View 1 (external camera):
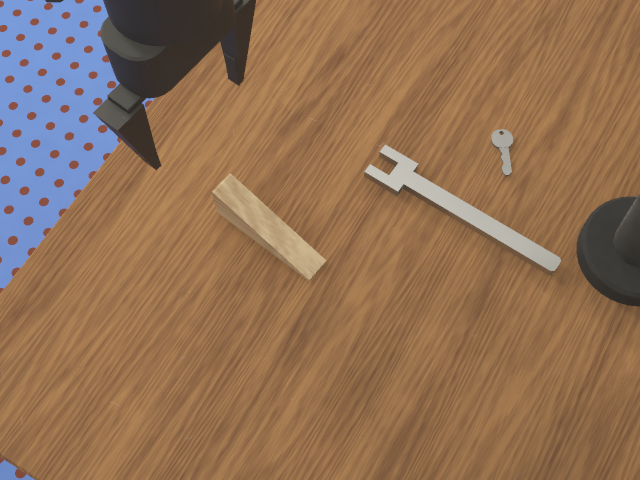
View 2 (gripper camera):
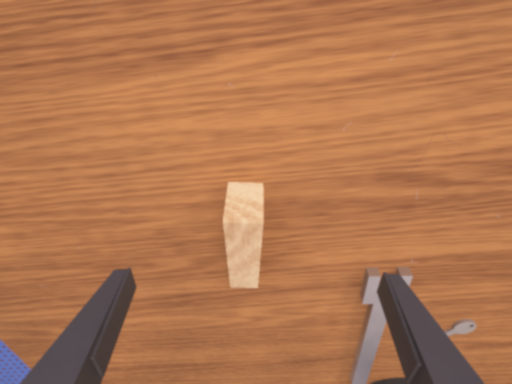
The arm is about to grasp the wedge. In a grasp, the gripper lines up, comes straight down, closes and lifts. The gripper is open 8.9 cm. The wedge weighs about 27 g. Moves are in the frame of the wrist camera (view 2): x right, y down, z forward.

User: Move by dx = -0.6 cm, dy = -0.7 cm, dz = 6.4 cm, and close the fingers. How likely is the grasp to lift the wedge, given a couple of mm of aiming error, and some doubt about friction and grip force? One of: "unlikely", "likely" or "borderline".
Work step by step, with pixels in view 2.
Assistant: Open fingertips: (165, 236) and (325, 238)
Their height above the table: 4.0 cm
Way in: clear.
Between the pads: nothing. They close 0.4 cm short of it.
Answer: unlikely
